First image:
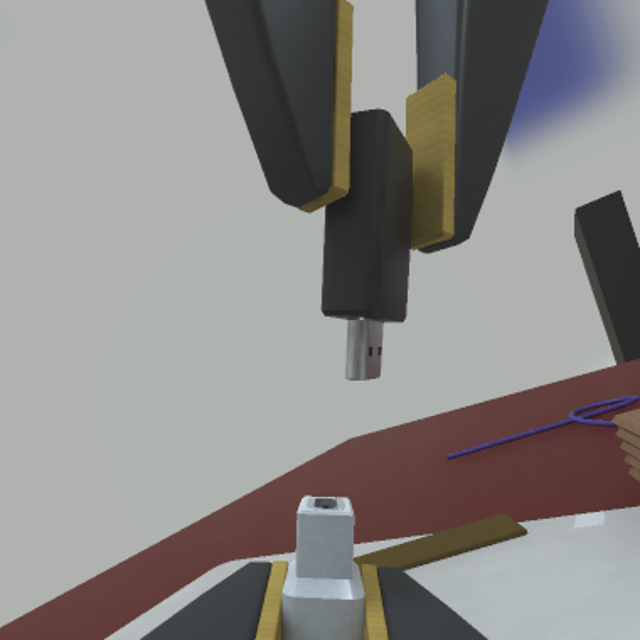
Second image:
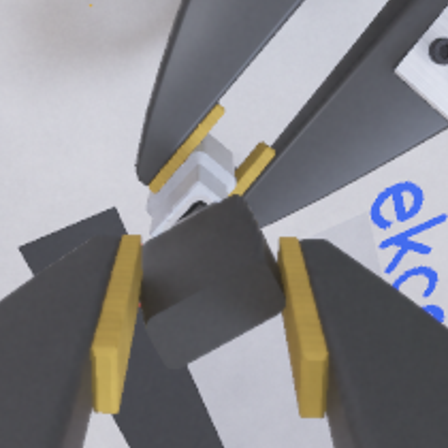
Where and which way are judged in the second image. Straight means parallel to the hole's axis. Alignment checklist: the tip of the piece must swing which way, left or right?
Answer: right
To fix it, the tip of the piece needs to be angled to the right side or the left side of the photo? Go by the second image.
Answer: It needs to be angled to the right side.
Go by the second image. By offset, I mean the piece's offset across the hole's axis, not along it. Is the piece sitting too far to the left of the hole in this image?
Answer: No
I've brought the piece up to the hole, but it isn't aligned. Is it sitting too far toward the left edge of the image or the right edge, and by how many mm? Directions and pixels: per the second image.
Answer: The right edge, 1.3 mm
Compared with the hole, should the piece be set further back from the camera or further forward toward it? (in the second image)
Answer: Further back
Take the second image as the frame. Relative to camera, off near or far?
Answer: Near
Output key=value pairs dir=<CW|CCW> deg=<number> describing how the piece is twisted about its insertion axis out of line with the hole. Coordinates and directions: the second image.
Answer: dir=CW deg=21.1
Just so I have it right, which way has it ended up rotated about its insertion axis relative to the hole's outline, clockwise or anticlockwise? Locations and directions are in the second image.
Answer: Clockwise
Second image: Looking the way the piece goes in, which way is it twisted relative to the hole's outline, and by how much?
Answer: Clockwise, 21.1°
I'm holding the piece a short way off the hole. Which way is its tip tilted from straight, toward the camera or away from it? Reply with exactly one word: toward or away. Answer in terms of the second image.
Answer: away
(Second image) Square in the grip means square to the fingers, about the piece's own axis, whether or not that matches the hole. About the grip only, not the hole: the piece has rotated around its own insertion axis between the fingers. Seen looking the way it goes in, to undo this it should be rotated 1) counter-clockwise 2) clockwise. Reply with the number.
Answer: 2
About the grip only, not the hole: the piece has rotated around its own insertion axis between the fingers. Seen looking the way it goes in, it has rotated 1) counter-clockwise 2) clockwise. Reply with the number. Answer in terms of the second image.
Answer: 1
